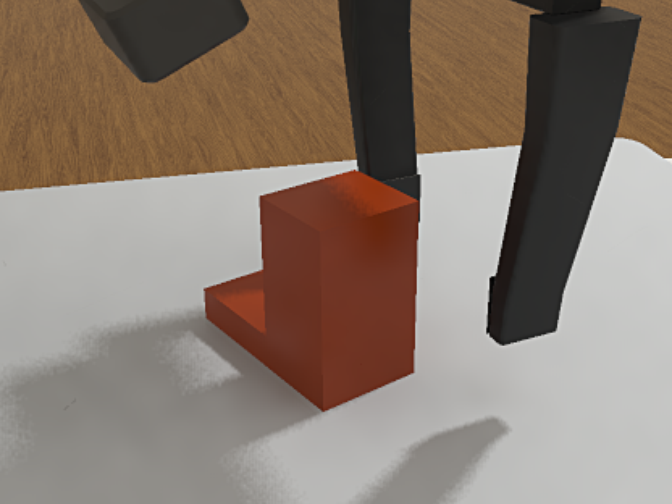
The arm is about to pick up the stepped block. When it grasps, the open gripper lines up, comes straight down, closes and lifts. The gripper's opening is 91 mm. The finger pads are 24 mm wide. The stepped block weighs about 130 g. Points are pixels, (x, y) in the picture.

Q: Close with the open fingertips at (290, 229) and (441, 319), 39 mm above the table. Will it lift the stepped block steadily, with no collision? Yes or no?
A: Yes
